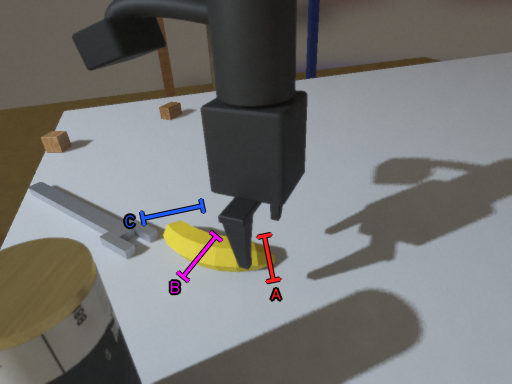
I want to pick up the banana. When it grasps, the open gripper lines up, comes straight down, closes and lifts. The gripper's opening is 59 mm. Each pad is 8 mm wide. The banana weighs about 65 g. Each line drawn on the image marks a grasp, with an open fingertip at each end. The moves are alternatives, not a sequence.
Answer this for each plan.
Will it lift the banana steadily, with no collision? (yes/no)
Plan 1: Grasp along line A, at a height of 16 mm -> no
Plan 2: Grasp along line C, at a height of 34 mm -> no
